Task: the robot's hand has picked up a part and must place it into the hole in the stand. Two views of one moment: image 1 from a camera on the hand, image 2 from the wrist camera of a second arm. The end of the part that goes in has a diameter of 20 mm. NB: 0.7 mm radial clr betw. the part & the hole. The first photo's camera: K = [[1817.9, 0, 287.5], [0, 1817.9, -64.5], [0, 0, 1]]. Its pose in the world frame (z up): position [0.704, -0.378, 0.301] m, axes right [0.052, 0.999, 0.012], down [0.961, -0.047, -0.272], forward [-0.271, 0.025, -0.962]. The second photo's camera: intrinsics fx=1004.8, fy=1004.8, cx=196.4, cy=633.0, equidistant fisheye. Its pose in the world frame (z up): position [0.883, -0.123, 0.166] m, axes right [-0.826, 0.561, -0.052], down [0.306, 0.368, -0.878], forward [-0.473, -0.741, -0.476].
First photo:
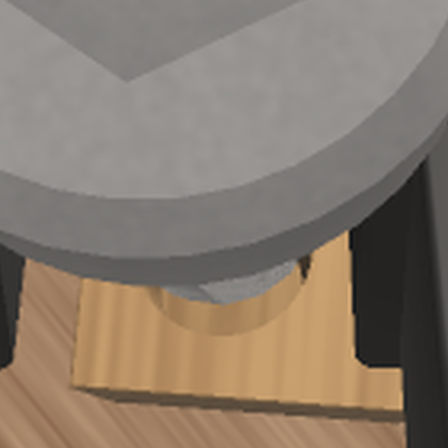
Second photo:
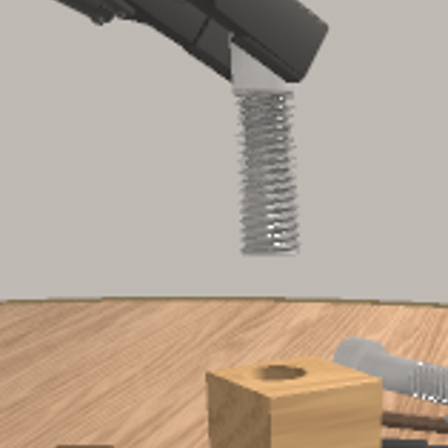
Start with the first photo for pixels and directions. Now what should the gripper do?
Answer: It's lined up and straight, so guide it straight in.
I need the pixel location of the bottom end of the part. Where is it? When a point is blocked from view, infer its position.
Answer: (216, 201)
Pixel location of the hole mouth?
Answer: (222, 243)
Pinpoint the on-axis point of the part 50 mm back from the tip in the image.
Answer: (197, 108)
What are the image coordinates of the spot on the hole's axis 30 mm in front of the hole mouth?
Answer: (215, 210)
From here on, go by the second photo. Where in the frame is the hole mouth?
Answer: (275, 372)
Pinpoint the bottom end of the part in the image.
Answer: (270, 253)
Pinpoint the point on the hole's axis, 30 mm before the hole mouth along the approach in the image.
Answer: (272, 284)
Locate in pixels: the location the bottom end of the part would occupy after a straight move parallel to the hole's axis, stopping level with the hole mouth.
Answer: (274, 373)
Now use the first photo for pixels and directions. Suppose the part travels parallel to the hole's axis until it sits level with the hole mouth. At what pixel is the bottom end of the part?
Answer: (225, 246)
